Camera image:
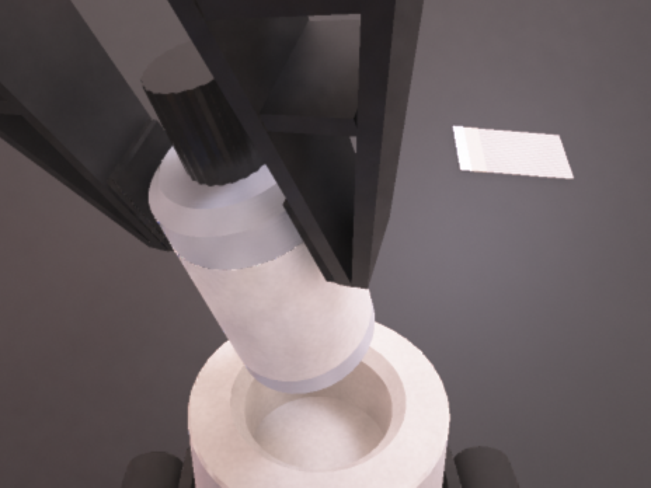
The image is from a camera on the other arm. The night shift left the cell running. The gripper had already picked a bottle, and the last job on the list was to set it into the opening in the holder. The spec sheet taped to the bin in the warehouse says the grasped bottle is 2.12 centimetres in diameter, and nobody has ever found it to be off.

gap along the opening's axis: 9.9 mm
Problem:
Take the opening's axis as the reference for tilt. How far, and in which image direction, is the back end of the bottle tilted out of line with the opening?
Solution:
13° to the left
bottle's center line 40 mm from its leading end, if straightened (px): (305, 78)
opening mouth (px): (317, 392)
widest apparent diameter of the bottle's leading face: 113 px
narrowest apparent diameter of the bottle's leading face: 95 px
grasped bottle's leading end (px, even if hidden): (308, 332)
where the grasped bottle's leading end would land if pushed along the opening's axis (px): (309, 382)
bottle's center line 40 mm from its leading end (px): (220, 130)
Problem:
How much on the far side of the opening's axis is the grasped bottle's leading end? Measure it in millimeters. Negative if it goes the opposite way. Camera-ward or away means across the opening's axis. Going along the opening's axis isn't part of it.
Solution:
+2.1
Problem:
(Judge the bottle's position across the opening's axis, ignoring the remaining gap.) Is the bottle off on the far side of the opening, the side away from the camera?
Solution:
Yes
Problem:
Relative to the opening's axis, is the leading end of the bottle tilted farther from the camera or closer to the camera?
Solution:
farther
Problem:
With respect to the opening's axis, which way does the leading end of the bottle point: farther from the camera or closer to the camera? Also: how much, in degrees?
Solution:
farther, 17°
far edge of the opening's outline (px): (316, 340)
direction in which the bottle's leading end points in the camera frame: [0.24, 0.75, 0.61]
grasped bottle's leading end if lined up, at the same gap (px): (317, 342)
